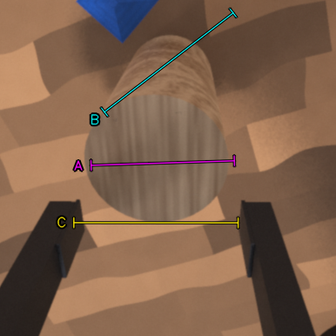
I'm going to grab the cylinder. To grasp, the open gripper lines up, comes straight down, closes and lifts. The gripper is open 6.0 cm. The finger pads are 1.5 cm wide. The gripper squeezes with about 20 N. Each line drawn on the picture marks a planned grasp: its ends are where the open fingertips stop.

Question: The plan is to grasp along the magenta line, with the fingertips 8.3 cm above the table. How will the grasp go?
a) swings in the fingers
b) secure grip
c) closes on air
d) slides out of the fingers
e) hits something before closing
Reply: b
